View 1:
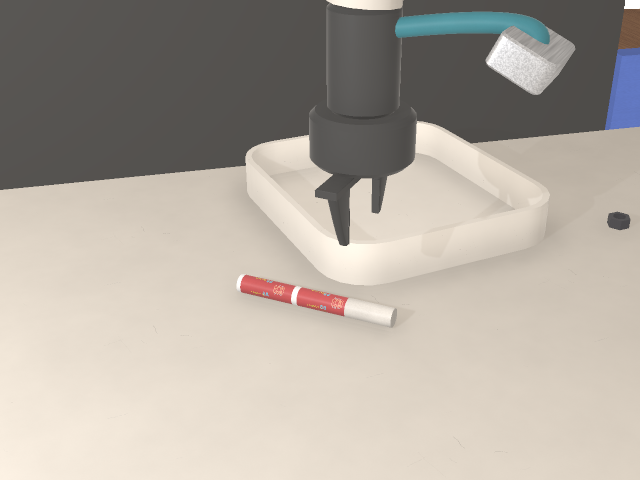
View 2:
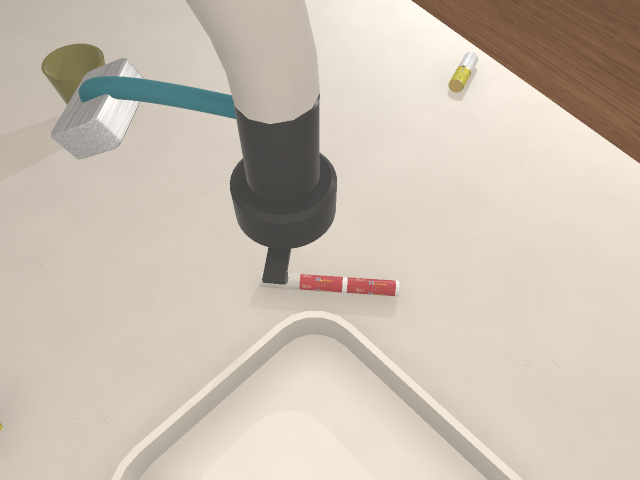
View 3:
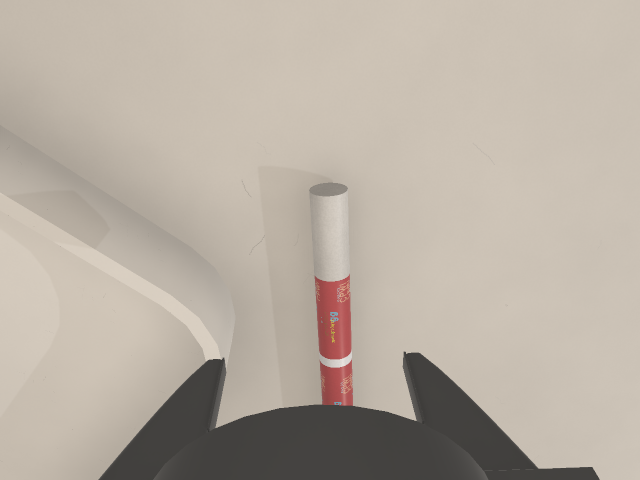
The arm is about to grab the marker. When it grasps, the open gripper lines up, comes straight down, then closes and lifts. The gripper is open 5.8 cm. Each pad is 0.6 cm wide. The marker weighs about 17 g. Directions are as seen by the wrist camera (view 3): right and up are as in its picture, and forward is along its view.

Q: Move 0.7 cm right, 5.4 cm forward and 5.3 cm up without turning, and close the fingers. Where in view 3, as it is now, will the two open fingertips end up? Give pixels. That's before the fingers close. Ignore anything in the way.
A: [265, 210] and [400, 206]

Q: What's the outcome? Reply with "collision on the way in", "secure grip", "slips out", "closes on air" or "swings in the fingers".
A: secure grip
